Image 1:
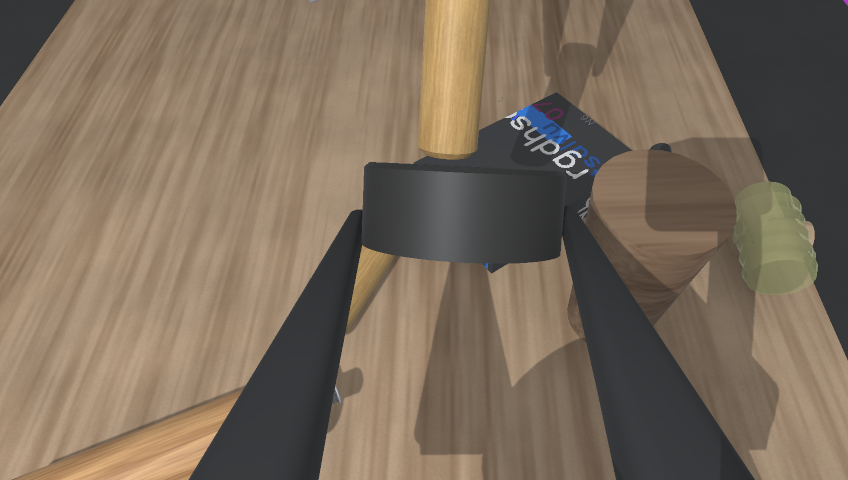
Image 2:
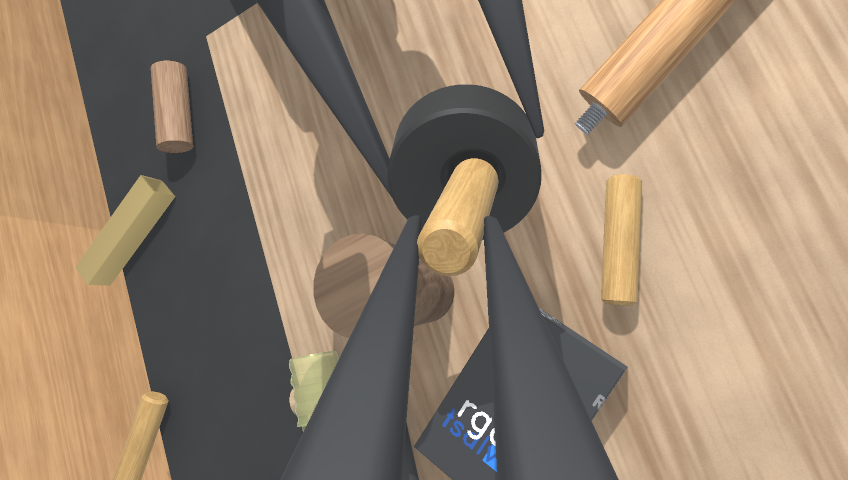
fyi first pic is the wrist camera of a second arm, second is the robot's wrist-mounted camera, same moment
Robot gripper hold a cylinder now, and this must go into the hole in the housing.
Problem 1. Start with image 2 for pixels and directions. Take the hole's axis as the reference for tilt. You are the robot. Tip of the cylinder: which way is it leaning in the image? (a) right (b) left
a
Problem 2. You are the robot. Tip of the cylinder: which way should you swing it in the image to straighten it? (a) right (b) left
b
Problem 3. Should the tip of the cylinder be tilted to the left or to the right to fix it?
The tip should be tilted to the left.
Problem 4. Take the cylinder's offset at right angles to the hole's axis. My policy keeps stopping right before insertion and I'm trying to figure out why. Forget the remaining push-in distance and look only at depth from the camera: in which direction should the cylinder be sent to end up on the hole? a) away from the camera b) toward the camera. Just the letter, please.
a
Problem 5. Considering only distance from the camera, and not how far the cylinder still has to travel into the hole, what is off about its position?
It is too close to the camera
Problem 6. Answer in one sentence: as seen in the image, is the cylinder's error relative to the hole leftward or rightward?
Its error is rightward.
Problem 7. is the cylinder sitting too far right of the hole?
yes
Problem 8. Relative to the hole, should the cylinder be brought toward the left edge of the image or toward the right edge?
It should be brought toward the left edge.
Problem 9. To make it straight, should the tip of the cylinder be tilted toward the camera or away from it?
The tip should be tilted 12° toward the camera.
